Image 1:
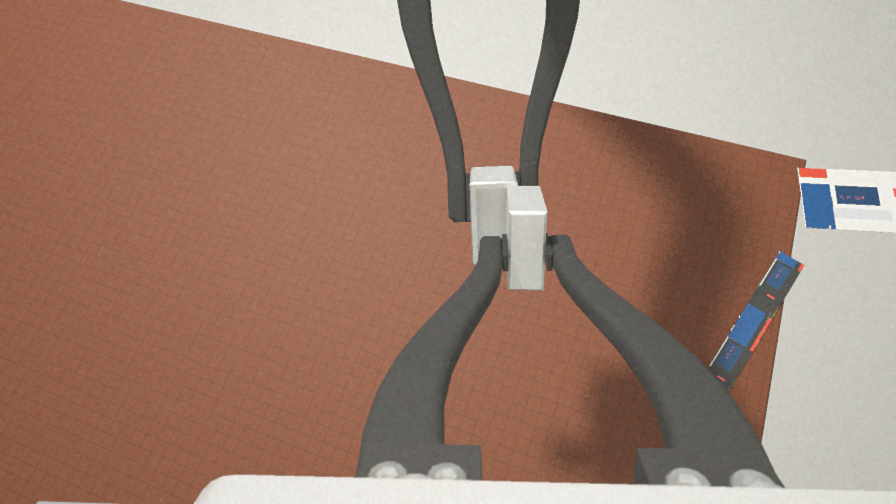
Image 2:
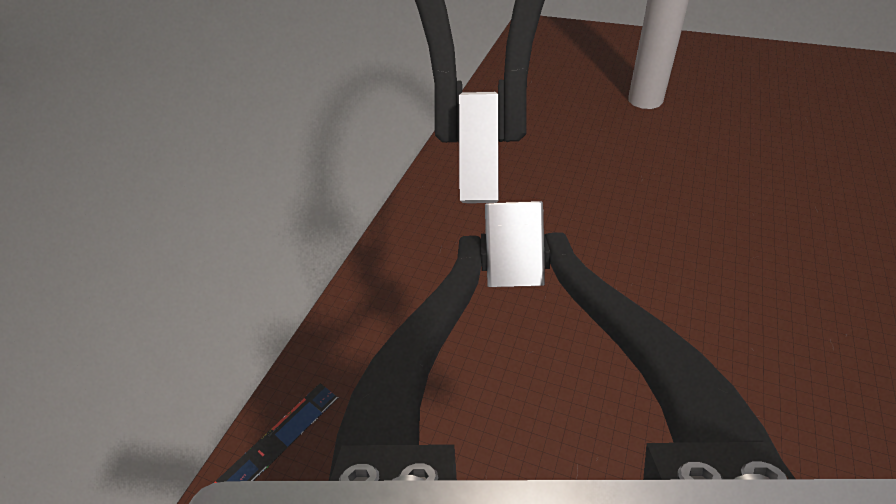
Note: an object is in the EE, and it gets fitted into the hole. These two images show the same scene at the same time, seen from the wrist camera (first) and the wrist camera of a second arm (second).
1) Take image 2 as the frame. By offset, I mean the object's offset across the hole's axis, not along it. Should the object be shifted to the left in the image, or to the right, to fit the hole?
It should be shifted to the right.

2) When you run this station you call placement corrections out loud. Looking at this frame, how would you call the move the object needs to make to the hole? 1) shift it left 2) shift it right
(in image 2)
2

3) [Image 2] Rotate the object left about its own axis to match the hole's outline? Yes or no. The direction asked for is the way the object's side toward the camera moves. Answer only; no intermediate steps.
no

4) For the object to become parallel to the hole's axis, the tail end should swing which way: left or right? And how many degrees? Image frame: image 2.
2° left

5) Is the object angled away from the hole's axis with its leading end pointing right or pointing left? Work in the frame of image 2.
left

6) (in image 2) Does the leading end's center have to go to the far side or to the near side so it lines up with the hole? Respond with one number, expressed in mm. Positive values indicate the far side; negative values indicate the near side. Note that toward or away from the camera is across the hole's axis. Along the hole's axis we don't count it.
1.6

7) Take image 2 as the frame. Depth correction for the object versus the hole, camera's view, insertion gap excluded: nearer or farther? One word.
farther
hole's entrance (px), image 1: (494, 224)
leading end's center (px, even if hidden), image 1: (522, 220)
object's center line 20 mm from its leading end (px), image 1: (524, 239)
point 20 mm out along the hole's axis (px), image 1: (496, 245)
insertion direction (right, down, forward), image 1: [0.05, -0.37, 0.93]
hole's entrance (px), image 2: (511, 203)
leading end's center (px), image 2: (480, 203)
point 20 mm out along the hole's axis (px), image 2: (509, 138)
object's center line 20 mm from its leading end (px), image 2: (480, 137)
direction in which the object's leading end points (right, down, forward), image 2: [0.01, 1.00, 0.09]
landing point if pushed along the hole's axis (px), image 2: (480, 204)
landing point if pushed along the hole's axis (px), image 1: (521, 220)

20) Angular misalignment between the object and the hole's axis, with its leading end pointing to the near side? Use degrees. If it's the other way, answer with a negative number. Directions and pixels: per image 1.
-1
